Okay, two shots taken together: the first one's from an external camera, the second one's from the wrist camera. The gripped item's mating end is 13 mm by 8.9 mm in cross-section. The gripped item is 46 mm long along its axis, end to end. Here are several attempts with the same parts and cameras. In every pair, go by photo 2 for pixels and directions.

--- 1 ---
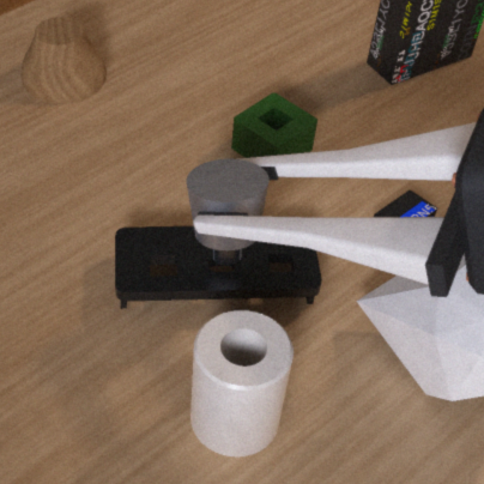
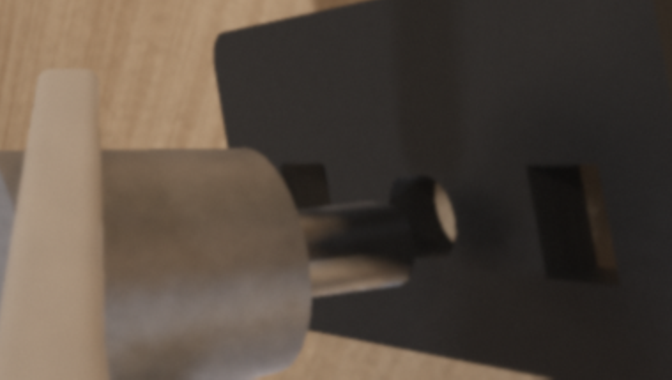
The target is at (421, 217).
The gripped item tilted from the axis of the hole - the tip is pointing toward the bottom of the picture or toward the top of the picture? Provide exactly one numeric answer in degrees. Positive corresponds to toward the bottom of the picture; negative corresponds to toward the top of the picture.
4
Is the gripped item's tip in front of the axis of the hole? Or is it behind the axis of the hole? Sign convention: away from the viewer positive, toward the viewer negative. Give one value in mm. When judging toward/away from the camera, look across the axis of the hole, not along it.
-2
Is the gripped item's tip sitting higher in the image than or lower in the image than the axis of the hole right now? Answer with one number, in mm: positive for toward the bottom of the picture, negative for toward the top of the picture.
2
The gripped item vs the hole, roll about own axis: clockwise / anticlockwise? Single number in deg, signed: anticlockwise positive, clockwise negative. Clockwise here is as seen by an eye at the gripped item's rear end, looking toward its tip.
-3
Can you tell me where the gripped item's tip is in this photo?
(387, 241)

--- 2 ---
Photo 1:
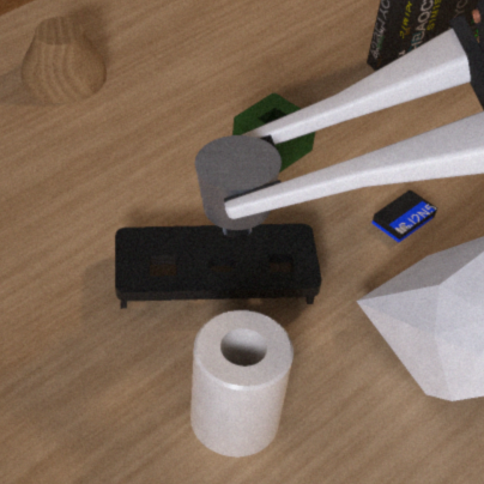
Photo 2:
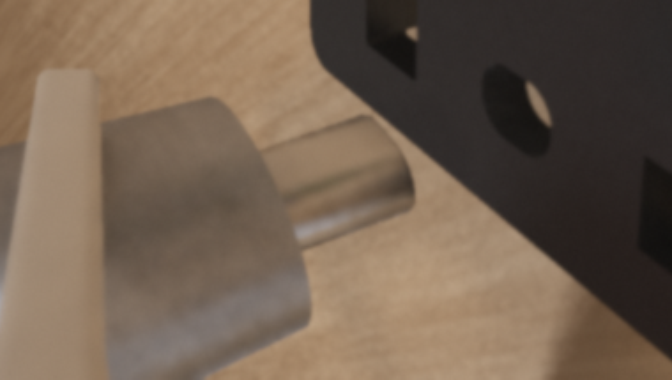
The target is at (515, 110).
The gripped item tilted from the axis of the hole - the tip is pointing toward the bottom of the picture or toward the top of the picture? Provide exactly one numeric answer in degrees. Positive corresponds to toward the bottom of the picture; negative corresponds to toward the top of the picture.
-4
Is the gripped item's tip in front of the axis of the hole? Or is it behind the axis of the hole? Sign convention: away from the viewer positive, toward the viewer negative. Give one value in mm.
-6
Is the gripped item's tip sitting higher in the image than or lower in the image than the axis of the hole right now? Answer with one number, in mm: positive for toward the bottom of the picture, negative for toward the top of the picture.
2
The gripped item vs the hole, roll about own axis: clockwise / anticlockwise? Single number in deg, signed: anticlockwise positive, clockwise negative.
-5
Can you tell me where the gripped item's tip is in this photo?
(388, 161)

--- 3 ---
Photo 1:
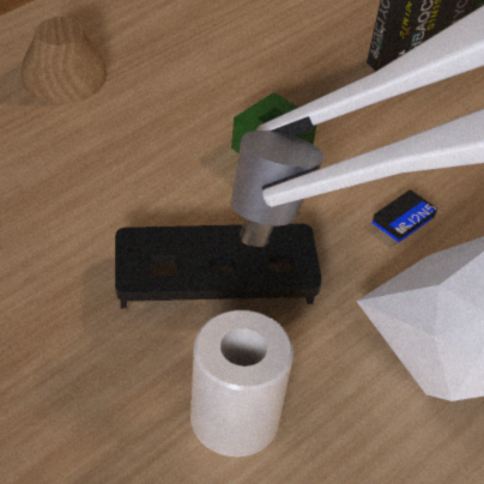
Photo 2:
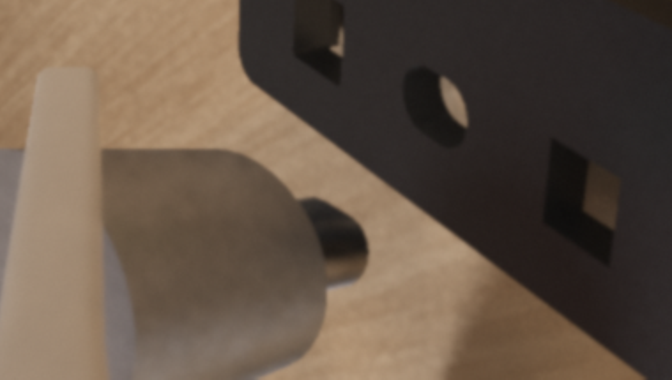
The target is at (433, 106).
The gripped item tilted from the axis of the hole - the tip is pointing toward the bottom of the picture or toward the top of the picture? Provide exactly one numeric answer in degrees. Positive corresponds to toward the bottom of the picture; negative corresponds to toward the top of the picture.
4
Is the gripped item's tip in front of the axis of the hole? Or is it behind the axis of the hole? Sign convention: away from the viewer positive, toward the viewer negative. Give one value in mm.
-6
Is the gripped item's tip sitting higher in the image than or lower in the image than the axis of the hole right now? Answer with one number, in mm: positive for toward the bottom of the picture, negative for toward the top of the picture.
13
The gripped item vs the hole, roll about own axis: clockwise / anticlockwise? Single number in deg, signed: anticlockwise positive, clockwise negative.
-1
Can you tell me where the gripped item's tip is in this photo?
(330, 240)
